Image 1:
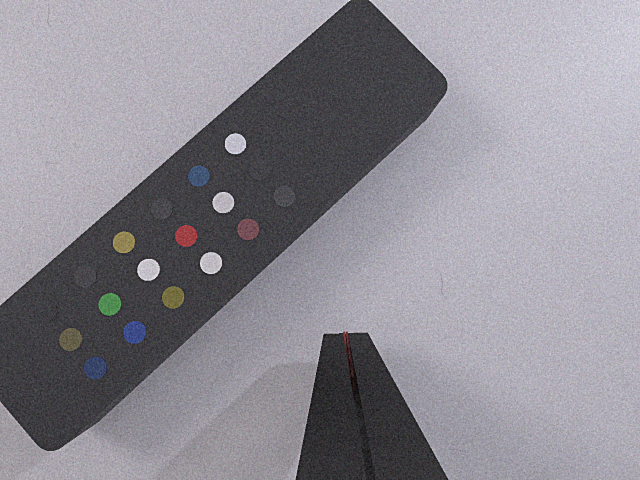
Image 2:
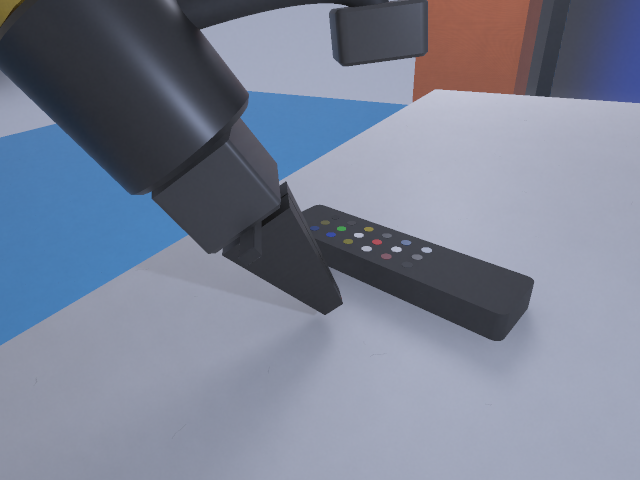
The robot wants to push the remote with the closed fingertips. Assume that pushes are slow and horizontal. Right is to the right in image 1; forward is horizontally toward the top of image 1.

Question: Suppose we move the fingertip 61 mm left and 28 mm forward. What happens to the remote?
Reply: It slides, and turns clockwise by about 20° (seen from above).

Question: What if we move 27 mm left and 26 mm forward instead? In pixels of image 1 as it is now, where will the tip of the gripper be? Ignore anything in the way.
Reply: (267, 268)
